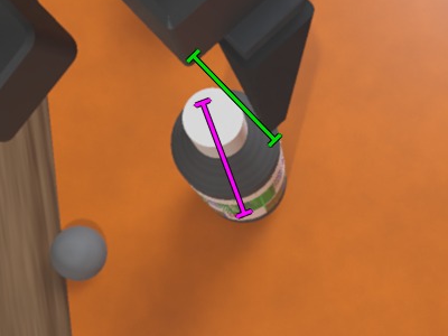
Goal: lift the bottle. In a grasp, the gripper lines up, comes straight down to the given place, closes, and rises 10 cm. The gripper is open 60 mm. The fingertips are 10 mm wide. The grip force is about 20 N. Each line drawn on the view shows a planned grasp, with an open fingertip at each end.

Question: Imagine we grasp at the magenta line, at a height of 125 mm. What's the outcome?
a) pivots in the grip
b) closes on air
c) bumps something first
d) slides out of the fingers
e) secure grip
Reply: e
